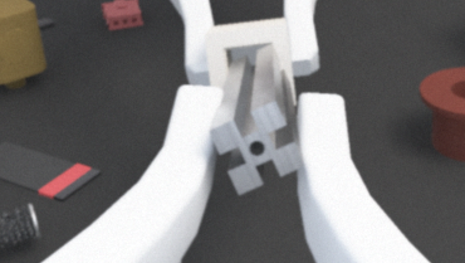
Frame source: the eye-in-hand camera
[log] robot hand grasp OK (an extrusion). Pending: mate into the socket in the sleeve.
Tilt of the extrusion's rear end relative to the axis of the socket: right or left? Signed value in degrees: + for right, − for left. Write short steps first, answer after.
Tip at (261, 72)
50 mm back along its center line: (258, 123)
If it were straight, that would be at (257, 117)
The difference has a component of 0.7 px right
At about 6.37 px/mm, that's 0.7 / 6.37 = 0.1 mm
Its rear end leans asin(0.1 / 50) = 0° that way
Final answer: 0

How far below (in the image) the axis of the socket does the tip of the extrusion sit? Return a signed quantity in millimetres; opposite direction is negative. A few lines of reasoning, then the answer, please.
Tip at (261, 72), socket at (250, 69)
Gap along the axis ≈ 6.2 mm
Pushed straight in, it lands at (261, 69)
Its miss has a component of 0.9 px up in the image
Scale that way ≈ 4.27 px/mm
Offset = 0.9 / 4.27 = 0.2 mm
Final answer: -0.2

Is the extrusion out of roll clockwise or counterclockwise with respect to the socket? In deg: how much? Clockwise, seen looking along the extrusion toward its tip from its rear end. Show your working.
Across its tip, its midline runs from (240, 81) to (281, 63)
Matched to the socket, that would run from (239, 75) to (283, 70)
So it's rolled about 18° counterclockwise
Final answer: counterclockwise, 18 deg

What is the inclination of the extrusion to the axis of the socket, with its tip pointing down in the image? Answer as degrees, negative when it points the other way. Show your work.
Tip at (261, 72)
50 mm back along its center line: (258, 123)
If it were straight, that would be at (257, 117)
The difference has a component of 6.4 px down in the image
At about 6.27 px/mm, that's 6.4 / 6.27 = 1.0 mm
Its rear end leans asin(1.0 / 50) = 1° that way, so its tip points up in the image
Final answer: -1

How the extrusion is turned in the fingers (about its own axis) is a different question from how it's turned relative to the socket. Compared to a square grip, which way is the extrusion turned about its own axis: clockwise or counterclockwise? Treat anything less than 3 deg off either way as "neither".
counterclockwise
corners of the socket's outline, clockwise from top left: (225, 50), (270, 45), (275, 89), (231, 94)
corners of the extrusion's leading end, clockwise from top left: (231, 61), (272, 43), (290, 83), (250, 101)
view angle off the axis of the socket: 8 deg
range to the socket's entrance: 17.3 cm
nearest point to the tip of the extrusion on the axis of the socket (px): (249, 73)
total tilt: 1 deg
